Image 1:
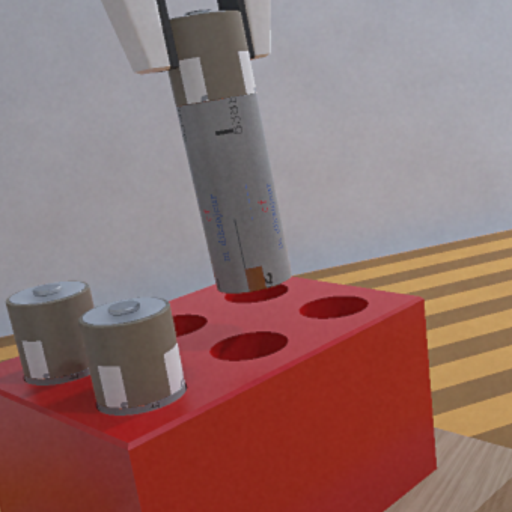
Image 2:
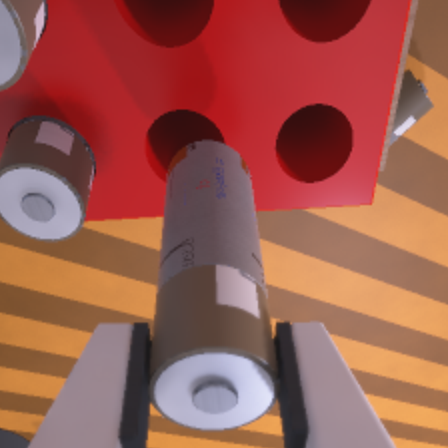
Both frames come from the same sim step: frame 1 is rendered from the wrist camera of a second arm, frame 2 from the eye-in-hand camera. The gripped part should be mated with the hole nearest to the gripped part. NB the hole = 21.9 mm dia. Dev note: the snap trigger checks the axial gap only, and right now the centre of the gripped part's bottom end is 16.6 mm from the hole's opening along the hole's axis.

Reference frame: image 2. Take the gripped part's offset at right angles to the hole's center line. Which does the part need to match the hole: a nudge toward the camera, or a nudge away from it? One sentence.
It needs a nudge away from the camera.

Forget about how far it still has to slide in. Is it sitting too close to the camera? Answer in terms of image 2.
Yes

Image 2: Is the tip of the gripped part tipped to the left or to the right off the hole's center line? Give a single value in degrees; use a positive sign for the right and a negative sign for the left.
1.3

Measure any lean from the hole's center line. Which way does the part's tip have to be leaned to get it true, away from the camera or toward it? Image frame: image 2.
Toward

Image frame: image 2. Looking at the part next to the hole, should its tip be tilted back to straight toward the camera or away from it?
Its tip should be tilted back toward the camera.
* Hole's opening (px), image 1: x=249, y=345
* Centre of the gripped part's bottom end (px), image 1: x=255, y=282
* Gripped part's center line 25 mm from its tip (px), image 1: x=236, y=193
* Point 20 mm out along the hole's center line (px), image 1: x=238, y=276
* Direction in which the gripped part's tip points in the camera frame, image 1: [0.16, 0.95, 0.28]
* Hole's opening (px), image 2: x=186, y=152
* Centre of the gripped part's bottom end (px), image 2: x=209, y=183
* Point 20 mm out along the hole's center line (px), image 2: x=187, y=193
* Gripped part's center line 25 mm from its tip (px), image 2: x=211, y=238
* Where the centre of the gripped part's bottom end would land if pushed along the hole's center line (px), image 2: x=207, y=149
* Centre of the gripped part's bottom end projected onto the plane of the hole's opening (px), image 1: x=263, y=338
